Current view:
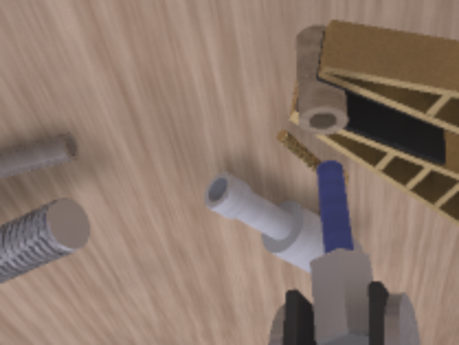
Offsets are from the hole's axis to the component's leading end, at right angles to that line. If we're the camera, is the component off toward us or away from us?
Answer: away from us
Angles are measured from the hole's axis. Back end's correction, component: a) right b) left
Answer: b
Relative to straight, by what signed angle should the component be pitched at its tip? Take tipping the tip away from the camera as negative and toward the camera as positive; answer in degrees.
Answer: +7°
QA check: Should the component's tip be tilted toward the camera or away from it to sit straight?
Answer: The tip should be tilted 7° toward the camera.
